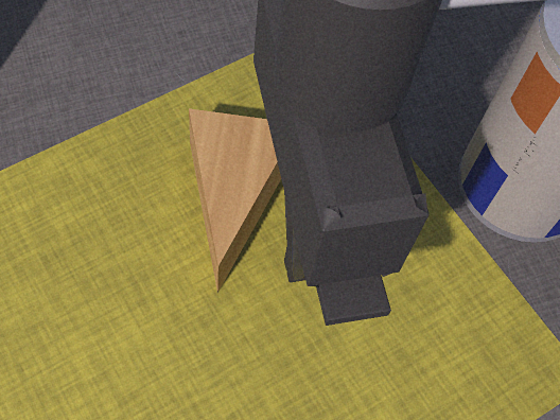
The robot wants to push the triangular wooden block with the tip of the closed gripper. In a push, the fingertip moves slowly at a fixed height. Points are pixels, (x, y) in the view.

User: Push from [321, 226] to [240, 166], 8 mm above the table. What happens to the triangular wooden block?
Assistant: It slides, and turns counterclockwise by about 40° (seen from above).
